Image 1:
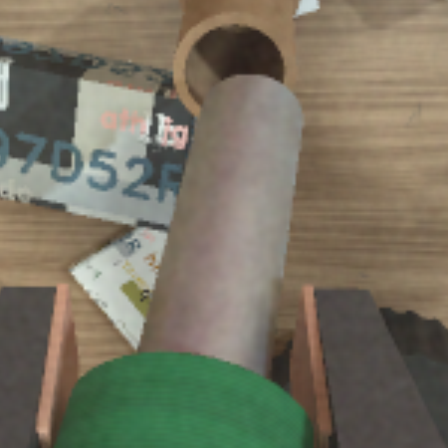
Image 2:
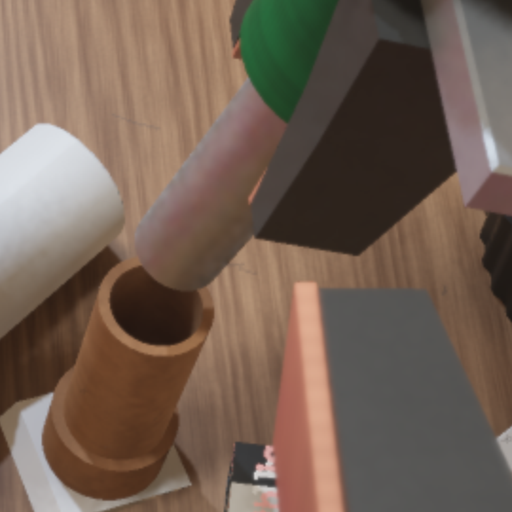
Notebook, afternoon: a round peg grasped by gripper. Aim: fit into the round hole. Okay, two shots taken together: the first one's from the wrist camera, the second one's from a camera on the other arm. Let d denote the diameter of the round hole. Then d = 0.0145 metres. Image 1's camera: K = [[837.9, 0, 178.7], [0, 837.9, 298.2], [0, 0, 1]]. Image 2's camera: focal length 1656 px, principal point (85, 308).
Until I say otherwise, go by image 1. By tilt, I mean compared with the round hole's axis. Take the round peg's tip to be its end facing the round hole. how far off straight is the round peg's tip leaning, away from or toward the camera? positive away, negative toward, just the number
-9°
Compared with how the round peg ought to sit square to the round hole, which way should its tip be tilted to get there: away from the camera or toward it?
Away from the camera
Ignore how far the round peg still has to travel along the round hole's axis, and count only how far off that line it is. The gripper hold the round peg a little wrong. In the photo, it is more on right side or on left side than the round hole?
Right side
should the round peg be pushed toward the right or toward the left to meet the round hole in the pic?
toward the left
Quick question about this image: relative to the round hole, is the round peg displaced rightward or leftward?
It's displaced rightward.
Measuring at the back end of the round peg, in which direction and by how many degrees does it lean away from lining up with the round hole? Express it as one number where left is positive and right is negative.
+6°
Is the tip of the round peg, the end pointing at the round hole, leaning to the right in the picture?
Yes
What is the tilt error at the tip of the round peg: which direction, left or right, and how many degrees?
Right, 6°
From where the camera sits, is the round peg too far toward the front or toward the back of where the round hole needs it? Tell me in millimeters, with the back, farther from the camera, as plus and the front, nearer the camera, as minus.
+1 mm
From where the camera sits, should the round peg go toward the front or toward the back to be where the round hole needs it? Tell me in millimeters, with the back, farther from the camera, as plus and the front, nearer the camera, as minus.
-1 mm
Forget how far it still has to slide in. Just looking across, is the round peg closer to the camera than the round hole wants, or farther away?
farther away
